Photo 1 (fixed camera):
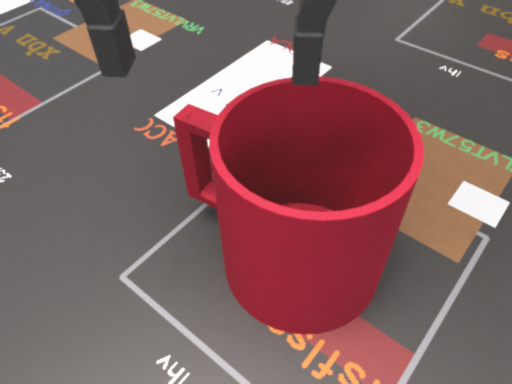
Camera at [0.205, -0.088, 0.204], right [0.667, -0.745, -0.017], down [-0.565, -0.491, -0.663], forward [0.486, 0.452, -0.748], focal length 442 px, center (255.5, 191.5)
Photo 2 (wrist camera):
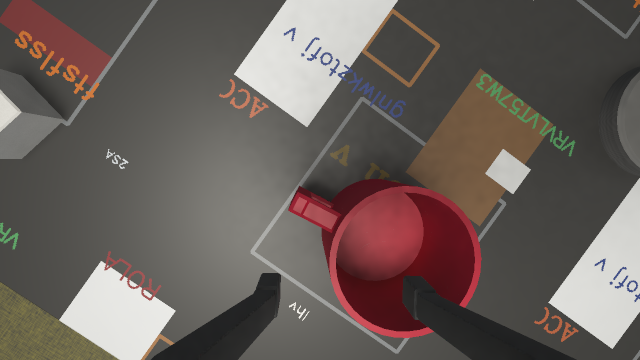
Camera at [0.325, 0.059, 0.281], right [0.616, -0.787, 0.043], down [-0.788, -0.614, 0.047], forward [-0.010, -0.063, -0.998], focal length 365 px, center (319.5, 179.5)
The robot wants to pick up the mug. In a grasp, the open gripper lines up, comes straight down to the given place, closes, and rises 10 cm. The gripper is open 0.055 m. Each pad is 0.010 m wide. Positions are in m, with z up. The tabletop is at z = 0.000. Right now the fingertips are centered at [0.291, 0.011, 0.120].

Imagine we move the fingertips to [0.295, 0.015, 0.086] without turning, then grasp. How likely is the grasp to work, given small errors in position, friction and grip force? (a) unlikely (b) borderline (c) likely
b

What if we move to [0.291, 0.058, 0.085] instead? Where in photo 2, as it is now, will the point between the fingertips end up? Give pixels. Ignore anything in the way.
[266, 213]

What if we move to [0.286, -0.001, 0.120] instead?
[358, 312]

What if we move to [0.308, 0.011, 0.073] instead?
[351, 237]

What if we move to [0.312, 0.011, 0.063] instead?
[353, 228]

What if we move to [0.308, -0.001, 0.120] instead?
[388, 275]

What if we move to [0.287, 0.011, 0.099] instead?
[333, 279]

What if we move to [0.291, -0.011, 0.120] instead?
[379, 317]
